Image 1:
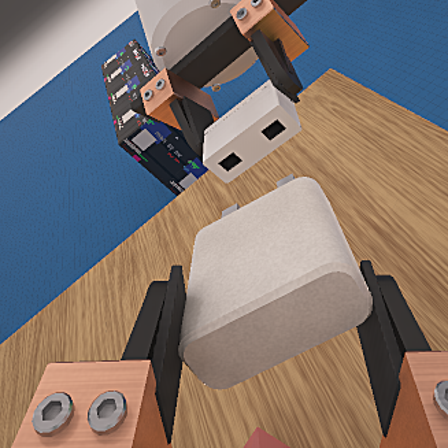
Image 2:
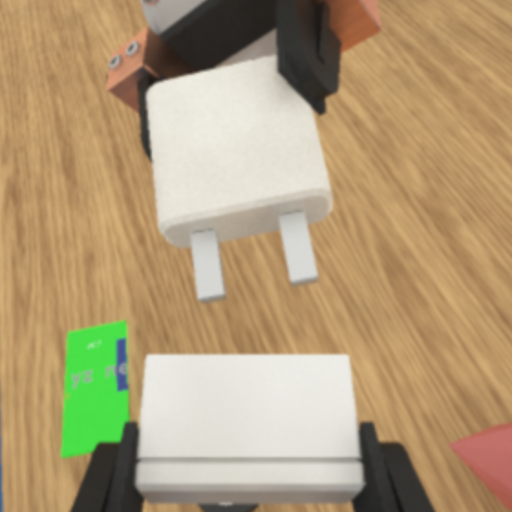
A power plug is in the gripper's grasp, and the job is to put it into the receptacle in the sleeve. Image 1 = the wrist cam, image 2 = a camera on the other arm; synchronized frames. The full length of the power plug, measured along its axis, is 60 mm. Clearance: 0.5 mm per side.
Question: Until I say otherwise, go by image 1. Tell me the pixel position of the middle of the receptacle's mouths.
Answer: (251, 146)
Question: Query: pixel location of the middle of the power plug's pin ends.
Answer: (259, 196)
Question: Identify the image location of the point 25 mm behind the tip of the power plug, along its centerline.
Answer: (264, 237)
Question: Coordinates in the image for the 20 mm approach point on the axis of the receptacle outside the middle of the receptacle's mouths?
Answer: (255, 179)
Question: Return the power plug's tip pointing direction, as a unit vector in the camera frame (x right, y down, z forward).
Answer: [-0.07, -0.32, 0.95]
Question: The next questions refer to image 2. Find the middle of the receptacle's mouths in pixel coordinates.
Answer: (246, 369)
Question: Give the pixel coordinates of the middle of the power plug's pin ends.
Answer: (258, 291)
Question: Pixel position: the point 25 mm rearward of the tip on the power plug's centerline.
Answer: (243, 198)
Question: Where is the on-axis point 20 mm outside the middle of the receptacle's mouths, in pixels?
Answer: (245, 283)
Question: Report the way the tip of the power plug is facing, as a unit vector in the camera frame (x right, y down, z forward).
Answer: [0.14, 0.91, -0.39]
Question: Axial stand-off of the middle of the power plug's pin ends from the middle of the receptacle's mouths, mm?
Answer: 21.3 mm
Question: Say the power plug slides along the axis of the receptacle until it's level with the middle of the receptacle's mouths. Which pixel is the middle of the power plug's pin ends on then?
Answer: (261, 379)
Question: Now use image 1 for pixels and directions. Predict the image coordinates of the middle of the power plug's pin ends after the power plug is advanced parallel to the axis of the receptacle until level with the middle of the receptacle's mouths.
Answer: (255, 159)
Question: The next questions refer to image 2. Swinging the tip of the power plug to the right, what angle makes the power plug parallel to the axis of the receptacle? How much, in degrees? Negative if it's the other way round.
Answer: -7.3
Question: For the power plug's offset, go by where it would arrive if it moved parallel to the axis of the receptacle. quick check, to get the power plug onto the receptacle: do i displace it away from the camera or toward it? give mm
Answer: toward the camera, 6.1 mm
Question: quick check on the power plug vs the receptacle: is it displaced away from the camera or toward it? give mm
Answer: away from the camera, 6.1 mm
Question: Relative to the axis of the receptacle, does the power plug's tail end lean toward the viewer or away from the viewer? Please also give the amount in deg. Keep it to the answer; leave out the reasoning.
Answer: 11.6 degrees toward
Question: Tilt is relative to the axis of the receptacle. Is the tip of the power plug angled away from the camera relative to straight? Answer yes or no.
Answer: yes
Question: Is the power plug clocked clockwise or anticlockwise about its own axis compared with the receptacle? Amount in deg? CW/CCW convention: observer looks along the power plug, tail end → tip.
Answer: 11.2 degrees clockwise
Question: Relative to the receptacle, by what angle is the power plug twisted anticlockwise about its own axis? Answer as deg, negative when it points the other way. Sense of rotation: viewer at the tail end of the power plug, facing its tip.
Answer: -11.2
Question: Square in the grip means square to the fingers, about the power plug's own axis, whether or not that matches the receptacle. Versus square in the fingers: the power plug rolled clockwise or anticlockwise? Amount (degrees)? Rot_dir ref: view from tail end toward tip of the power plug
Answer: 28.6 degrees anticlockwise
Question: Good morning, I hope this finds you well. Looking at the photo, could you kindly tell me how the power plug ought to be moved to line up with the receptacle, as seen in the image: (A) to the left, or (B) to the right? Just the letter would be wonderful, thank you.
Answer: A
